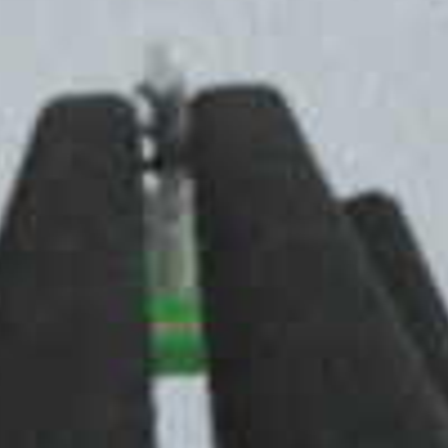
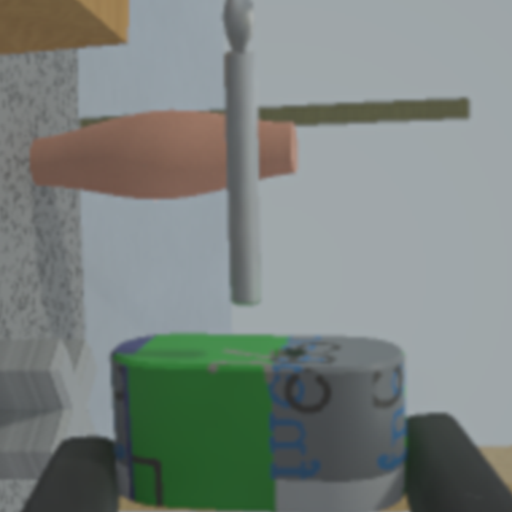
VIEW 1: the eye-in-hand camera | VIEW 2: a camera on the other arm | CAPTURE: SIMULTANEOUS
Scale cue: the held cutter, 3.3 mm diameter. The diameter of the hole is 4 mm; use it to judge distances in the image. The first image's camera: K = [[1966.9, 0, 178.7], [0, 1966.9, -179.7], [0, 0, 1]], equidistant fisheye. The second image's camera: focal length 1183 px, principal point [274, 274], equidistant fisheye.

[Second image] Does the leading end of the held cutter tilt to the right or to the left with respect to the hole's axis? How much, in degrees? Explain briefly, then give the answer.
Leading end at [246, 303]
20 mm back along its center line: [241, 110]
If it were straight, that would be at [241, 110]
The difference has a component of 0.0 px to the left
At about 9.85 px/mm, that's 0.0 / 9.85 = 0.0 mm
Its rear end leans asin(0.0 / 20) = 0° that way
Answer: 0°
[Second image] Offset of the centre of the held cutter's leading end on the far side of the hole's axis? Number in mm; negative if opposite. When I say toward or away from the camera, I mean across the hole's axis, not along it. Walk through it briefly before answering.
The second image: leading end at [246, 303], hole at [287, 352]
The first image: leading end at [173, 283], hole at [218, 279]
Let g be the gap along the axis, d the offset away from the second image's camera, and s the offset to the right in the second image
s ≈ -4.2 mm
In the second image it looks 5.2 mm out along the axis: 0.97 g + 0.25 d = 5.2
In the first image it looks -0.5 mm out along the axis: 0.22 g + 0.94 d + 0.28 s = -0.5
Solving: g = 5.5 mm, d = -0.6 mm
Answer: -0.6
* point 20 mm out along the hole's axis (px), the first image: [220, 223]
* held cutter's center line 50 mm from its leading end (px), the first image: [161, 107]
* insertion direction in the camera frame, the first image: [0.01, 0.44, 0.90]
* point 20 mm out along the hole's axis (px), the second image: [283, 163]
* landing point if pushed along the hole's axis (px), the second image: [247, 355]
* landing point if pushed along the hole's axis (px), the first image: [174, 296]
